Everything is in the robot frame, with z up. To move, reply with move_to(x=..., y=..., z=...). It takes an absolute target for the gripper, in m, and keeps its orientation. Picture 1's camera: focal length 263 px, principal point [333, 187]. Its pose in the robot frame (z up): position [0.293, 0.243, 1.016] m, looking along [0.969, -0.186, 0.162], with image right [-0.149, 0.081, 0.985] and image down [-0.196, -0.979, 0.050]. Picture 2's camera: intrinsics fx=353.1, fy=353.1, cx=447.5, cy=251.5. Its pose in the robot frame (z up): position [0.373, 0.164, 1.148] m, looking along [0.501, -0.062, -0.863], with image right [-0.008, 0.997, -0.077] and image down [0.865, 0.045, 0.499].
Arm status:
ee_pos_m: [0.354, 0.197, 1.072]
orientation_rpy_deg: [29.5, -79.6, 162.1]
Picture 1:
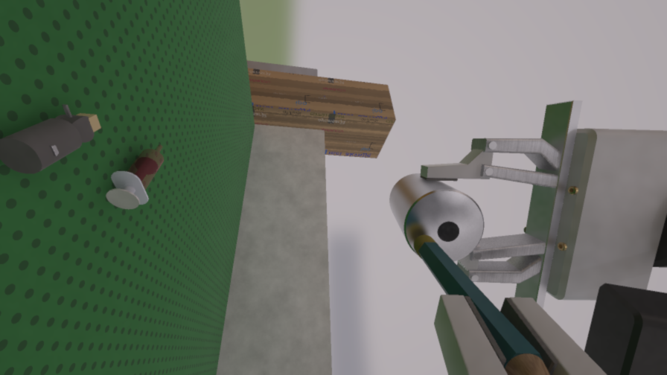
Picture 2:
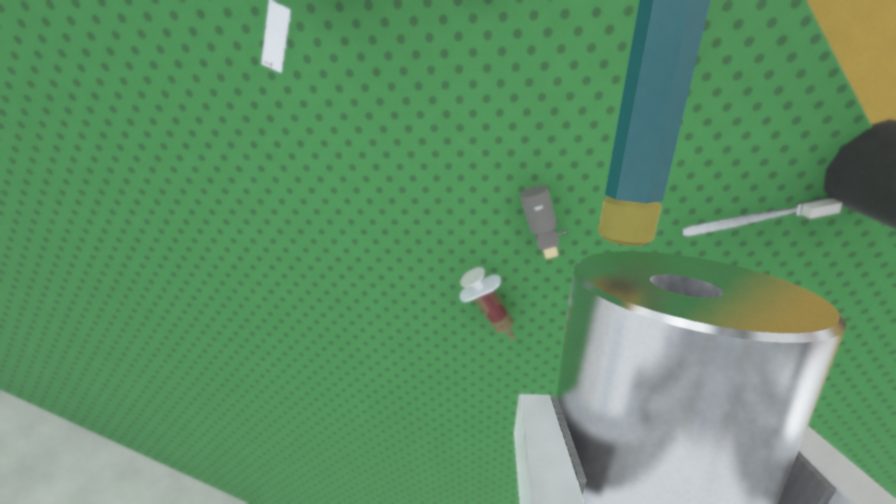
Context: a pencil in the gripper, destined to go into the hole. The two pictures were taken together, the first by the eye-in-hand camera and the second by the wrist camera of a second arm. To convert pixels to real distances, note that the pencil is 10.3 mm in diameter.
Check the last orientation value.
[29.5, -79.6, 162.1]
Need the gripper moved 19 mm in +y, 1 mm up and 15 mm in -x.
move_to(x=0.339, y=0.216, z=1.073)
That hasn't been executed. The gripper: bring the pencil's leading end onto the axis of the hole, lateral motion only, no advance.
move_to(x=0.351, y=0.203, z=1.084)
